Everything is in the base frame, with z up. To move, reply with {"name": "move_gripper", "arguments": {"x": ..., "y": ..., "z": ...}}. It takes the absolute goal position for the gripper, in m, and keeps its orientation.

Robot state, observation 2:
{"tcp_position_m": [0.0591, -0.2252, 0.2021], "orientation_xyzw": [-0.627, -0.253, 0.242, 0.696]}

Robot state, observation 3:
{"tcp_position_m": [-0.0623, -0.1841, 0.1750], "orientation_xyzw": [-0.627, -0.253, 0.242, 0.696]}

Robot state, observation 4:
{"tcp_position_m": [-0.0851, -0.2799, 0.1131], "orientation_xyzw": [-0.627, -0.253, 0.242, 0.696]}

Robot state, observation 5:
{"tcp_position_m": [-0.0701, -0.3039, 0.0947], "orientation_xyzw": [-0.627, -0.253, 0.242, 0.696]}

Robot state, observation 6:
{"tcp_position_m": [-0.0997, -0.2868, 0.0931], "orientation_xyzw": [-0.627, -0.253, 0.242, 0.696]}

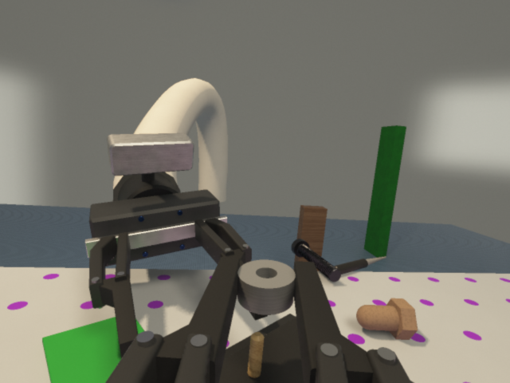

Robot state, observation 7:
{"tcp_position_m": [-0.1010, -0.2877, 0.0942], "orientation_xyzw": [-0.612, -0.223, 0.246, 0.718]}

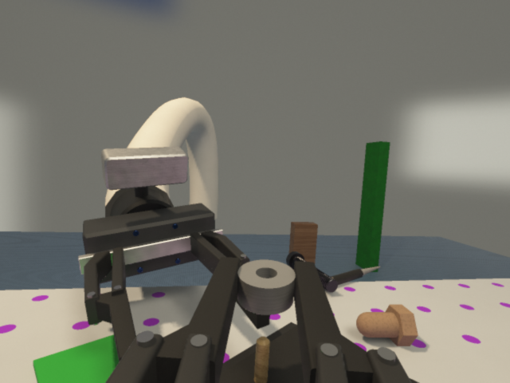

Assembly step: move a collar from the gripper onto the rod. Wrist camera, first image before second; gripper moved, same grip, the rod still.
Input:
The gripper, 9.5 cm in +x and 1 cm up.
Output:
{"name": "move_gripper", "arguments": {"x": -0.0060, "y": -0.2877, "z": 0.1042}}
